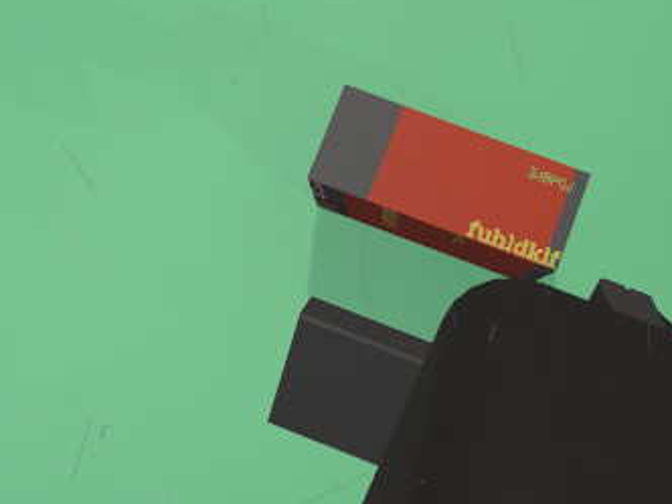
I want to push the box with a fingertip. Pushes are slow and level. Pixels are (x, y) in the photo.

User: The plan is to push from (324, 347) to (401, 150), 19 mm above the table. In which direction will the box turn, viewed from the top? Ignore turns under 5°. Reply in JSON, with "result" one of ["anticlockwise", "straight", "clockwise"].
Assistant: {"result": "clockwise"}
